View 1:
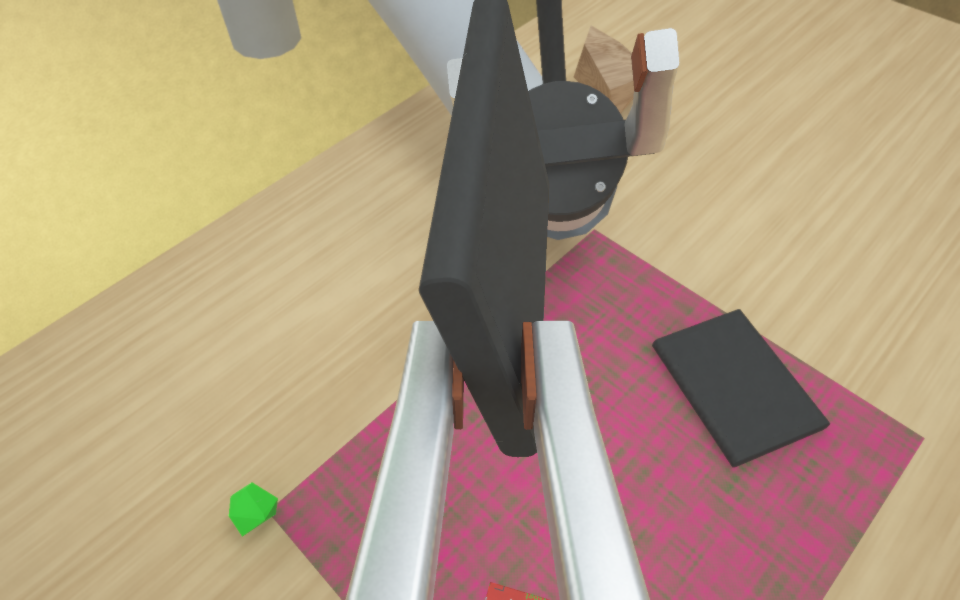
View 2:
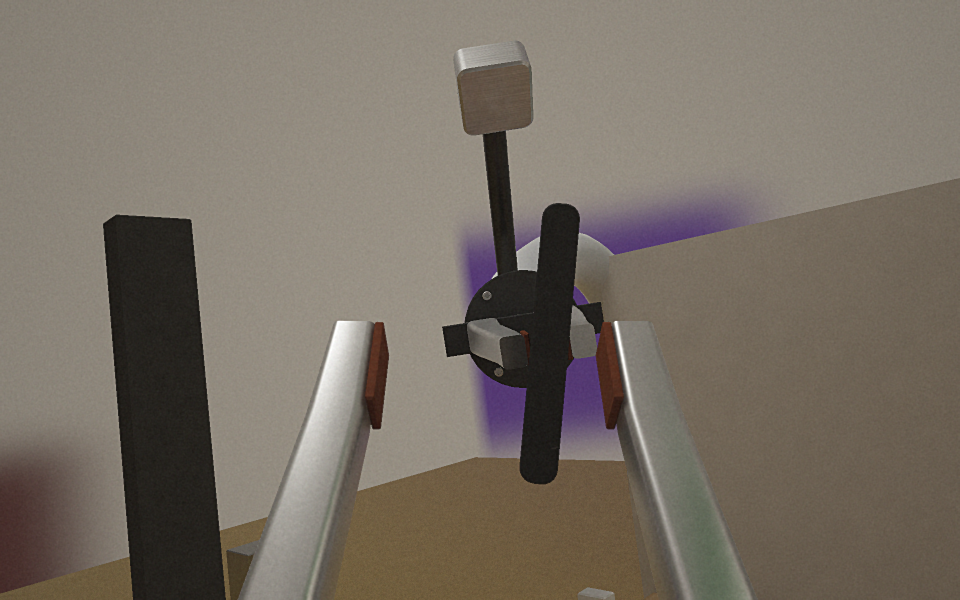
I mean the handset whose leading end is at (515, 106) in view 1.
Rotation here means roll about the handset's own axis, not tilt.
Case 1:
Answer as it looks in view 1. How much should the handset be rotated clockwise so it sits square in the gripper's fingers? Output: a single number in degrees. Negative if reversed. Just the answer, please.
14

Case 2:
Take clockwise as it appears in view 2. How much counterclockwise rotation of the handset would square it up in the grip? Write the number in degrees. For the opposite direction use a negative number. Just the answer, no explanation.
14

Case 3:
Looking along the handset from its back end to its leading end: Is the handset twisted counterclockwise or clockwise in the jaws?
Counterclockwise
